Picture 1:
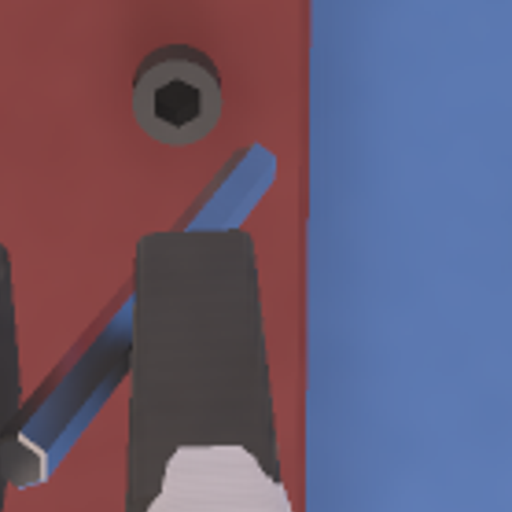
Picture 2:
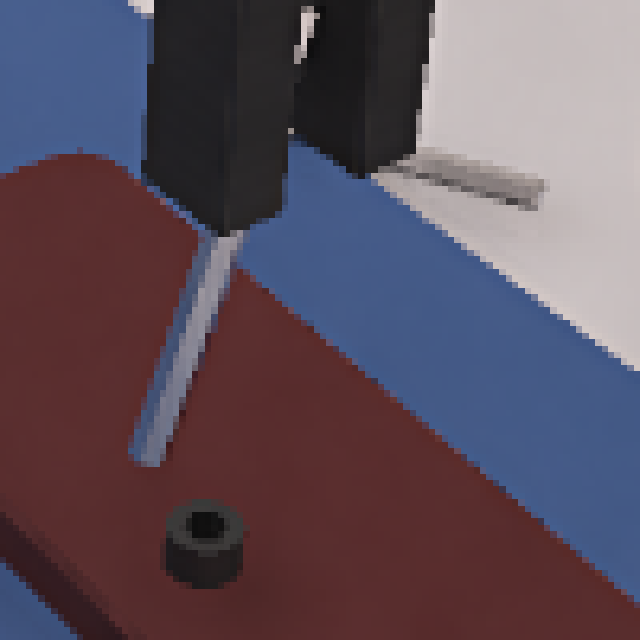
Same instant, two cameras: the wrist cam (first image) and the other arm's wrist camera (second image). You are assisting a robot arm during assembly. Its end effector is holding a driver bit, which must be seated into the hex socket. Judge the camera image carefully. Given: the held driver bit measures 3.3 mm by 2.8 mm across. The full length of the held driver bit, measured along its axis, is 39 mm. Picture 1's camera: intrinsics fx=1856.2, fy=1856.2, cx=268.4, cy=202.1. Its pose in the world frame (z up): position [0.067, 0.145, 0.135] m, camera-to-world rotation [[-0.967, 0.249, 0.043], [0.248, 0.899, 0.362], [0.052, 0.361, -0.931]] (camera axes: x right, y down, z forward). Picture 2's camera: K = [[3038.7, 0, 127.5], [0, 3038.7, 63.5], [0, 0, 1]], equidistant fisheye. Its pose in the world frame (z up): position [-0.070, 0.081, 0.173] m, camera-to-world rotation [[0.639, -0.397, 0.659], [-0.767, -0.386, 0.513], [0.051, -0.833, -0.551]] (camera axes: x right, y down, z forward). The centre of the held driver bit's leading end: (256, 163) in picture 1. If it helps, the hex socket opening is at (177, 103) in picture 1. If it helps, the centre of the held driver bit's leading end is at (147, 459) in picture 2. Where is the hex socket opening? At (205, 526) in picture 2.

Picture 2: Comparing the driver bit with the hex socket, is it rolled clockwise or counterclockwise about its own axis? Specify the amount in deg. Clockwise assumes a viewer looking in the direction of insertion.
Clockwise, 4 deg
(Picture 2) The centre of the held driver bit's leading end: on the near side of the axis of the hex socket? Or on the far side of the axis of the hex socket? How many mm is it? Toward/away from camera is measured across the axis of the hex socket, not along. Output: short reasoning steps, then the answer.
Picture 2: leading end at (147, 459), hex socket at (205, 526)
Picture 1: leading end at (256, 163), hex socket at (177, 103)
Let g be the gap along the axis, d the offset away from picture 2's camera, and s the offset to the right in picture 2
s ≈ -5.0 mm
In picture 2 it looks 4.8 mm out along the axis: 0.74 g + 0.67 d + 0.01 s = 4.8
In picture 1 it looks 5.2 mm across the axis (right is positive): -0.64 d - 0.77 s = 5.2
Solving: g = 8.5 mm, d = -2.1 mm
=> Near side, 2.1 mm
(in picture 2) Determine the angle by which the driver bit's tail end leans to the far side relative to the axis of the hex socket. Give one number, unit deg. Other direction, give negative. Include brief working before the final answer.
If it were straight, the driver bit would be seen about 49° from end-on
It's seen about 65° from end-on
Its tail end leans 65 - 49 = 16° to the far side, so its leading end points to the near side
=> 16
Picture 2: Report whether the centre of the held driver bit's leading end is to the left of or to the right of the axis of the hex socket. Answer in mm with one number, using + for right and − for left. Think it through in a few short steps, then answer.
Leading end at (147, 459), hex socket at (205, 526)
Gap along the axis ≈ 8.3 mm
Pushed straight in, it lands at (141, 538)
Its miss has a component of 63.2 px left
Scale that way ≈ 12.58 px/mm
Offset = 63.2 / 12.58 = 5.0 mm
=> -5.0
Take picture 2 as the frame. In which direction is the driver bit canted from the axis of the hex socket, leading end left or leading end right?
Left
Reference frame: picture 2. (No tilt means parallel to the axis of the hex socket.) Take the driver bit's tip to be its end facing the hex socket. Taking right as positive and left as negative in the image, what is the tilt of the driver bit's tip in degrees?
-13°
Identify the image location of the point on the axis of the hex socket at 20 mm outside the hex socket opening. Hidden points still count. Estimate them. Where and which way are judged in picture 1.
(179, 205)
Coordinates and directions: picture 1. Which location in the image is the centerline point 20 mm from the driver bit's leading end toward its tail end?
(152, 293)
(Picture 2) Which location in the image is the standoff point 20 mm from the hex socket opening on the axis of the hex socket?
(223, 330)
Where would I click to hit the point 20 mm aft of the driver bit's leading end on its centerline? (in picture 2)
(226, 231)
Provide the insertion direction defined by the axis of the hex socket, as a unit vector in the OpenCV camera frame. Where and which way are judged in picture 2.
[-0.05, 0.83, 0.55]
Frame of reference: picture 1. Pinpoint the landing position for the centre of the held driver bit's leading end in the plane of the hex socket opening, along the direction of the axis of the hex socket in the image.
(250, 123)
